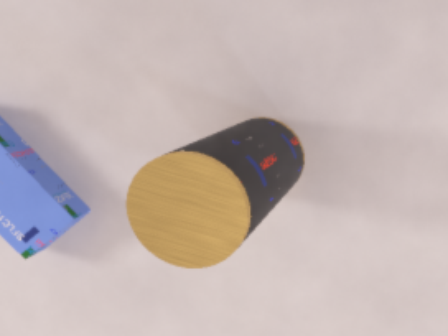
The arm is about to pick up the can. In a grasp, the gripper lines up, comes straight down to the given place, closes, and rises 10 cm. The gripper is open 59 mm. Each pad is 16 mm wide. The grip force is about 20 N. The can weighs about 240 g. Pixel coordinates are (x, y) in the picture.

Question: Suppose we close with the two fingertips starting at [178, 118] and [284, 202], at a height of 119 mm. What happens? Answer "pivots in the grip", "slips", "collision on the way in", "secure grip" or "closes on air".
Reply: slips
